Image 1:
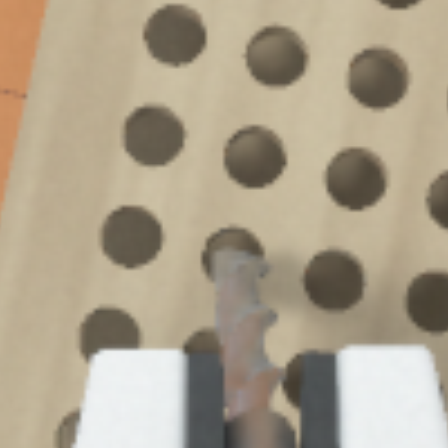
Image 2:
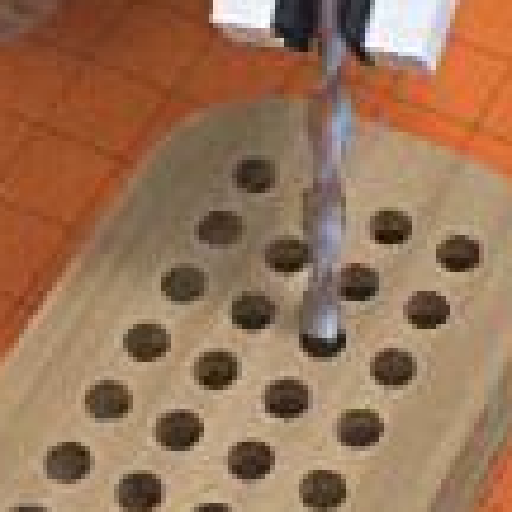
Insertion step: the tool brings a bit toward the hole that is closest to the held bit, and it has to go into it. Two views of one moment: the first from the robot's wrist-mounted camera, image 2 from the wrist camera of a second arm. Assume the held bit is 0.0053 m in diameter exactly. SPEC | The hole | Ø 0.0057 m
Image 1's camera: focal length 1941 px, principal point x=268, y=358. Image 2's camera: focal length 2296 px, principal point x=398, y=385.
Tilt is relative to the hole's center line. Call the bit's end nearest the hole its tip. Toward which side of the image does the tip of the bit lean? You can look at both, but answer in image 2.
Left
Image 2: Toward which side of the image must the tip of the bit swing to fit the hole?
Right
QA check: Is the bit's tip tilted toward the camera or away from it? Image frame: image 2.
The tip is tilted 23° toward the camera.
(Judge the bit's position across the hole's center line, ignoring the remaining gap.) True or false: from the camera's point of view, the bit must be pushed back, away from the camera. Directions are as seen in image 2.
False
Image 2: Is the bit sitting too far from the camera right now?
Yes
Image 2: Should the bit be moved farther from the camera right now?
No
